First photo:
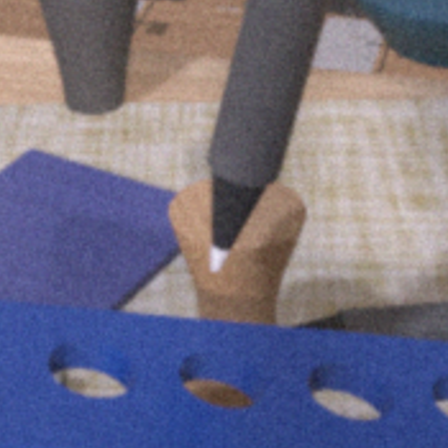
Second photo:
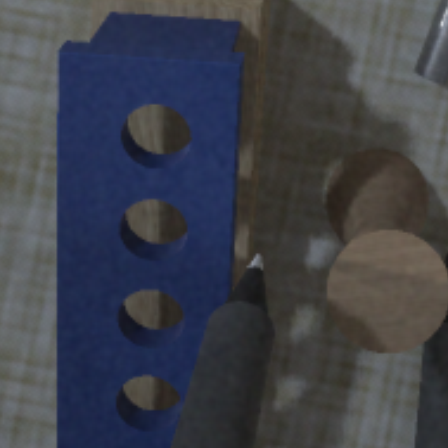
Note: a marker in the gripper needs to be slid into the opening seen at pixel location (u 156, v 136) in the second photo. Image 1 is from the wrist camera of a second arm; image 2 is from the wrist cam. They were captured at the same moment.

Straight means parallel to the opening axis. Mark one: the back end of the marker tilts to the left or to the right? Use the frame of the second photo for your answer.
left
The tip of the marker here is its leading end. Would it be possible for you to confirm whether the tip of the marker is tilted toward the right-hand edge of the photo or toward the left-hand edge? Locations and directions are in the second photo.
It is tilted toward the right-hand edge.
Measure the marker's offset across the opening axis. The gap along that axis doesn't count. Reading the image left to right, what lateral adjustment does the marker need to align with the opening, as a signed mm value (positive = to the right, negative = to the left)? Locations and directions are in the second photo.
-27.2 mm
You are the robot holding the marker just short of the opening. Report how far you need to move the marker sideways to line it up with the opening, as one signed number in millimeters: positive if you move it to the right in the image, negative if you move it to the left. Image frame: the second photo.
-27.2 mm
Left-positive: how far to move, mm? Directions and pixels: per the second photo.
27.2 mm
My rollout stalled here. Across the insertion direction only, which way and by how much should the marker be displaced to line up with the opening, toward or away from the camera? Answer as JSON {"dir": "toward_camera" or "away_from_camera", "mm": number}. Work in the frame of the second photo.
{"dir": "toward_camera", "mm": 17.4}
